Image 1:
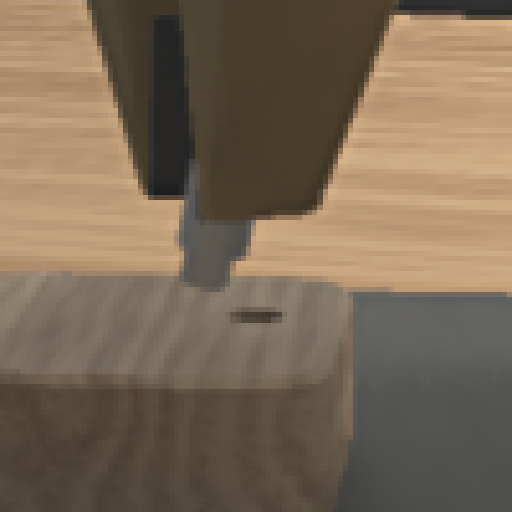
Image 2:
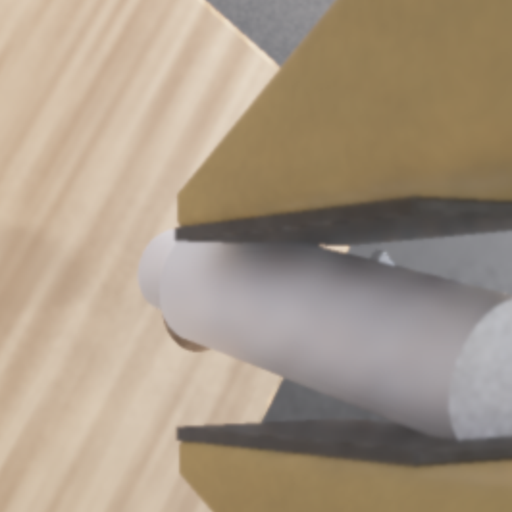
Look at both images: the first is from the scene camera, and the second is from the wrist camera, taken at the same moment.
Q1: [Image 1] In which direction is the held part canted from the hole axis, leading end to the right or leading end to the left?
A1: Left
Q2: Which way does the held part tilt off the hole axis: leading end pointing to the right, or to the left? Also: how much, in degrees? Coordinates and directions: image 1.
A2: 12° left
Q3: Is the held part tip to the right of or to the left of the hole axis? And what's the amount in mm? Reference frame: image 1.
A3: 7.6 mm left
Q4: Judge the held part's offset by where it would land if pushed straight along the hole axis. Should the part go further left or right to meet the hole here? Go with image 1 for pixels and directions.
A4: right
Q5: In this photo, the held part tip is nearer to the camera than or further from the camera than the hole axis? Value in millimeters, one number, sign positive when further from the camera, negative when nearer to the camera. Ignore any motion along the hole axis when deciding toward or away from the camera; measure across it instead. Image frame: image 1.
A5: 0.3
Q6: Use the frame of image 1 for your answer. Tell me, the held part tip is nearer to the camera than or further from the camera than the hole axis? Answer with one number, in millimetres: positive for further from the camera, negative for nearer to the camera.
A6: 0.3
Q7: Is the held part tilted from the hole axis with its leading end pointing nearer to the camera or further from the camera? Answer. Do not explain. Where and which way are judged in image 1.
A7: Further
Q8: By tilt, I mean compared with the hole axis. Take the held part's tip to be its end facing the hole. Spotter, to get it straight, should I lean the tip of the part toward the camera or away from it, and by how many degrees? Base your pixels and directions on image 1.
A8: Toward the camera, 10°
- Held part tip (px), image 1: (203, 280)
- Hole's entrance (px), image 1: (255, 315)
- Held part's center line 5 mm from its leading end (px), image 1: (210, 249)
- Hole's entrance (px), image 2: (197, 310)
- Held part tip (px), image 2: (169, 268)
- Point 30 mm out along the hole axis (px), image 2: (419, 302)
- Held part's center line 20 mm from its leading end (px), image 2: (328, 320)
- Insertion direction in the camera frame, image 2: [-0.45, -0.01, 0.89]
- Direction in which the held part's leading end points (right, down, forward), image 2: [-0.54, -0.25, 0.80]
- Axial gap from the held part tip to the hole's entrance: 5.3 mm
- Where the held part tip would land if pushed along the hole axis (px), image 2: (138, 271)
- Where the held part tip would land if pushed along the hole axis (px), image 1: (203, 315)
